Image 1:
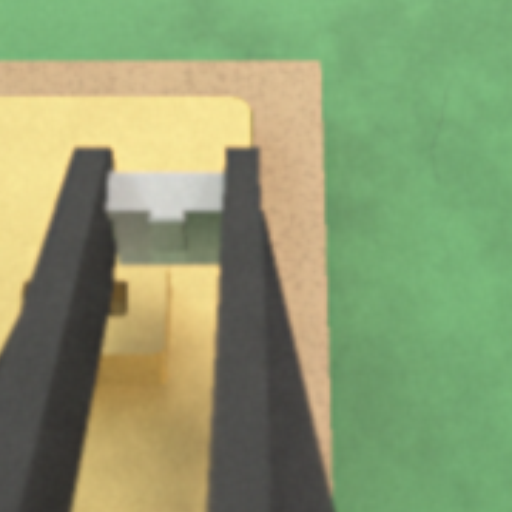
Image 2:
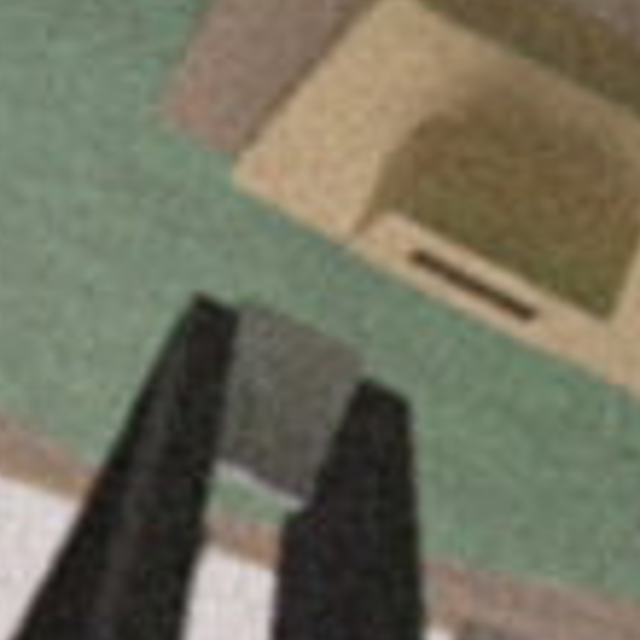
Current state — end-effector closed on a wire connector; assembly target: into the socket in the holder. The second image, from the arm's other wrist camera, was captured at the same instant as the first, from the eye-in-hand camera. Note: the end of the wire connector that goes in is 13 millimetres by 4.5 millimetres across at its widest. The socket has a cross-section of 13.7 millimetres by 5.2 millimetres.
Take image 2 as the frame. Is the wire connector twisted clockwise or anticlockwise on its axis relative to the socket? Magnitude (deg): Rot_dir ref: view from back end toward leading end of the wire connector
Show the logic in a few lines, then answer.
Across its leading end, its midline runs from (240, 296) to (363, 359)
Matched to the socket, that would run from (240, 296) to (363, 359)
So it's rolled about 0°
So: 0°

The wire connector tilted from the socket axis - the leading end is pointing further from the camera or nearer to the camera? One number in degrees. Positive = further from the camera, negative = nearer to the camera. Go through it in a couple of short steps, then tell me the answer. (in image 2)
If it were straight, the wire connector would be seen about 74° from end-on
It's seen about 74° from end-on
Its back end leans 74 - 74 = 0°
So: 0

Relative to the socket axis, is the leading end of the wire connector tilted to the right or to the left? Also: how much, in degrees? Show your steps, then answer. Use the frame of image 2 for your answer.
Leading end at (302, 328)
10 mm back along its center line: (258, 424)
If it were straight, that would be at (258, 424)
The difference has a component of 0.0 px to the right
At about 10.97 px/mm, that's 0.0 / 10.97 = 0.0 mm
Its back end leans asin(0.0 / 10) = 0° that way
So: 0°

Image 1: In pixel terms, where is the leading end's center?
(172, 250)

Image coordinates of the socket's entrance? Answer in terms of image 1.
(74, 298)

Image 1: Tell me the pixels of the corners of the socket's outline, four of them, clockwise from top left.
(22, 280), (128, 280), (126, 317), (19, 317)

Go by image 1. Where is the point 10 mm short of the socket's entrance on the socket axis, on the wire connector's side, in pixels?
(65, 264)

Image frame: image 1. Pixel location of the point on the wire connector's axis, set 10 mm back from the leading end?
(168, 212)

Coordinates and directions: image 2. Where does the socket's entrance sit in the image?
(473, 286)

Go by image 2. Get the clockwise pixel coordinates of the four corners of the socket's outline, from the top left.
(402, 259), (419, 247), (546, 313), (525, 323)

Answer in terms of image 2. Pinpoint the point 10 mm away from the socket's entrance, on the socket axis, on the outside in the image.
(434, 379)

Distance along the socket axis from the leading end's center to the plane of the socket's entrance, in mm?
11.0 mm

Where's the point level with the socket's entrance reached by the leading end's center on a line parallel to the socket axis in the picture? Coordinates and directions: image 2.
(348, 226)

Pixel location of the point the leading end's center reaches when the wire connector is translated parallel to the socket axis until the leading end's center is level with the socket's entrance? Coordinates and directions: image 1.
(177, 288)
